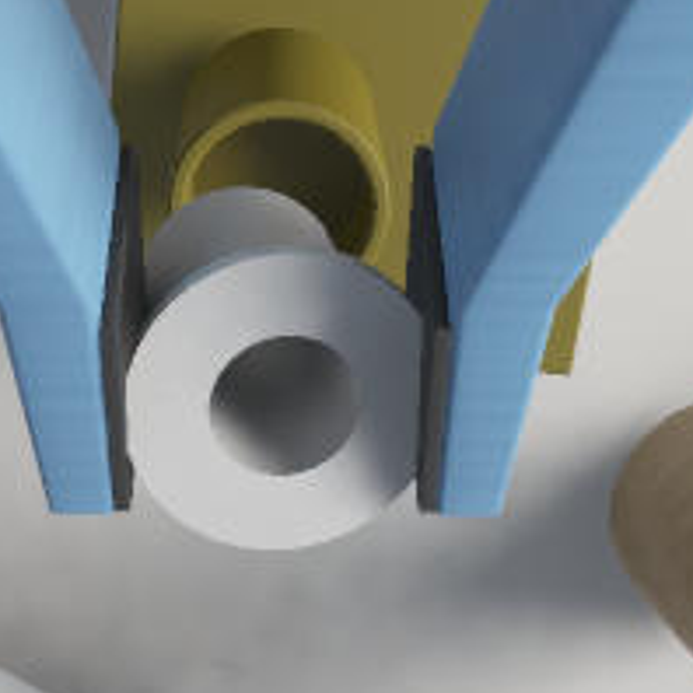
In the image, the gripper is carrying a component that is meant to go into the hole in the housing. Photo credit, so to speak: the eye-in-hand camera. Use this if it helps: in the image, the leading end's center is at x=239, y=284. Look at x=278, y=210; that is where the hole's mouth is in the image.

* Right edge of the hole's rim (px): x=371, y=212
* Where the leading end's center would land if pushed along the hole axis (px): x=243, y=214

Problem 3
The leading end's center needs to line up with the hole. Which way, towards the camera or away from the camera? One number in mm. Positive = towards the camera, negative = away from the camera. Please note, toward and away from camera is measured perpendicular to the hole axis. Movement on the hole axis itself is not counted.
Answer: 0.6
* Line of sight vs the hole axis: 18°
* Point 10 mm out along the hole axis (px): x=279, y=243
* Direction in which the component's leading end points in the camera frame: [-0.15, -0.38, 0.91]
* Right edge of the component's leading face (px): x=338, y=282
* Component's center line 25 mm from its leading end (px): x=283, y=401
